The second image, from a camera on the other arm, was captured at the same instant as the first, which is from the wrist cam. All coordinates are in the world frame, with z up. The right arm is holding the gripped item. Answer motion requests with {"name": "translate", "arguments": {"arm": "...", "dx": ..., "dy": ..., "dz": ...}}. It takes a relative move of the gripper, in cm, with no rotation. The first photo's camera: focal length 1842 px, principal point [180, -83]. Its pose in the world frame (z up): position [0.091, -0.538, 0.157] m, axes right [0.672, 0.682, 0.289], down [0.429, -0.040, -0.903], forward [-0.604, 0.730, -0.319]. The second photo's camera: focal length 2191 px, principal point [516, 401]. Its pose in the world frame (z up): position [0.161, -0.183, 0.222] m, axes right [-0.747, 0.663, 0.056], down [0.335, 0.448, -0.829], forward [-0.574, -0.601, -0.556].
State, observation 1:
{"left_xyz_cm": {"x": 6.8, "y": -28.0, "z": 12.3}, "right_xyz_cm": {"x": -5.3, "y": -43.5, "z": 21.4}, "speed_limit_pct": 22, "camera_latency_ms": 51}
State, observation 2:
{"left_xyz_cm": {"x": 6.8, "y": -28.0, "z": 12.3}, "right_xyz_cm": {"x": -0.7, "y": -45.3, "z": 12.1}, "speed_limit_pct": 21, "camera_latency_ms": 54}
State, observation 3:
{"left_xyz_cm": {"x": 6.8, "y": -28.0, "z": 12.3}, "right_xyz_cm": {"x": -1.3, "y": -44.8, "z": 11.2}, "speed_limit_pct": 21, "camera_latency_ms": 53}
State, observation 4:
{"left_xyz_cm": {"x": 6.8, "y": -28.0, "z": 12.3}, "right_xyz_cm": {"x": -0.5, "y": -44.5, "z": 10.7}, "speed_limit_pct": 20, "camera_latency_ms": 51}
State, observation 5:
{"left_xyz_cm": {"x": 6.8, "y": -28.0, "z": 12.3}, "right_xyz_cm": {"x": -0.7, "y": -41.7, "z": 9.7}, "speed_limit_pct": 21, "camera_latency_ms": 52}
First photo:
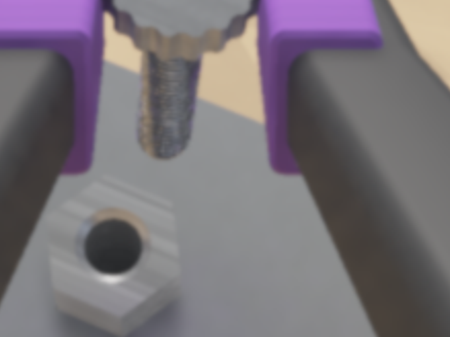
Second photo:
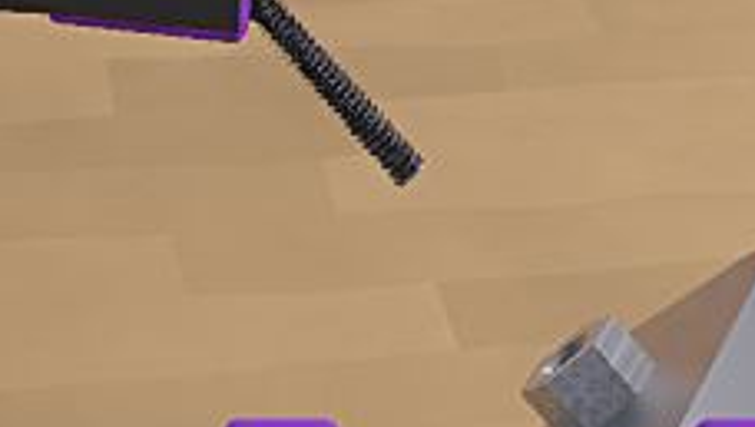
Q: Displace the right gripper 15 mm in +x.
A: {"name": "translate", "arguments": {"arm": "right", "dx": 1.5, "dy": 0.0, "dz": 0.0}}
